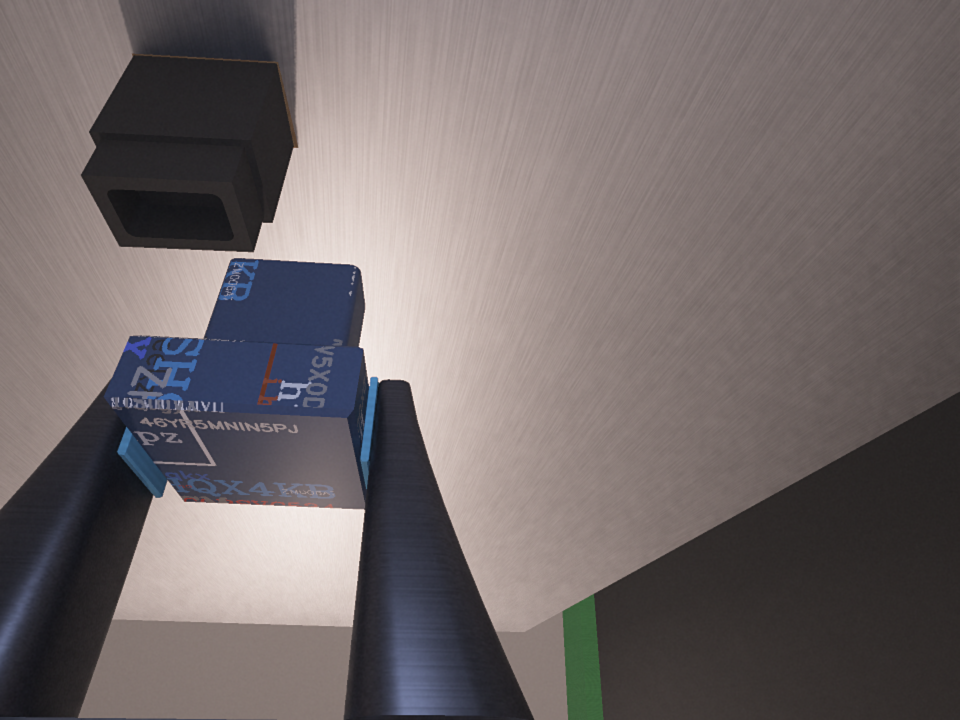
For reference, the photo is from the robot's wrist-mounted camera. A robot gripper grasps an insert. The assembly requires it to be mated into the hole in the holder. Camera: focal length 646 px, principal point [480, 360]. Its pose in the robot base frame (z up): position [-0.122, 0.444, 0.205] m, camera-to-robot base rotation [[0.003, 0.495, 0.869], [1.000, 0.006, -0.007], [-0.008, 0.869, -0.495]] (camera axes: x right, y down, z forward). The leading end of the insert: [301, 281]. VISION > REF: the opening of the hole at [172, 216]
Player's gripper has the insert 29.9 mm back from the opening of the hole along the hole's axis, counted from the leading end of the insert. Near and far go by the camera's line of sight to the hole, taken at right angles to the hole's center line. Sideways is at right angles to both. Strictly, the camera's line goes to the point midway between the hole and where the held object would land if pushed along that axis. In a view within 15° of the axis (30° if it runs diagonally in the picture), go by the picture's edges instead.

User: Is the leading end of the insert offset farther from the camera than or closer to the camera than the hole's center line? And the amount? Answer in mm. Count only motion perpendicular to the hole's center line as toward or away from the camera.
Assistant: Closer, 26.2 mm
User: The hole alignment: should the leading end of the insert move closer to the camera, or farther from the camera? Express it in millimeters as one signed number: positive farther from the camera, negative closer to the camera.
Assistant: 26.2
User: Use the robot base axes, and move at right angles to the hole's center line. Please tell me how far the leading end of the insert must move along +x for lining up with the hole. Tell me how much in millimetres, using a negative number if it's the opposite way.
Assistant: 8.6
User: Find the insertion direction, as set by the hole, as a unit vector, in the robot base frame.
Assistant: [0.10, -0.01, -0.99]
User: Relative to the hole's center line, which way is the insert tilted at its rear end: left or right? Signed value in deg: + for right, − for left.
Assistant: -1
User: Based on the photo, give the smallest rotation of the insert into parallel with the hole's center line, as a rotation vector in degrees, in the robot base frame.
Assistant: [-1, 0, 0]
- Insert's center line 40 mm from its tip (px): [258, 451]
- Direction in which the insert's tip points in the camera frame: [0.02, -0.81, 0.59]
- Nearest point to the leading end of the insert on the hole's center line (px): [134, 308]
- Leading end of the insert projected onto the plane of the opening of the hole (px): [321, 188]
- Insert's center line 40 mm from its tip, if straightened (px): [263, 451]
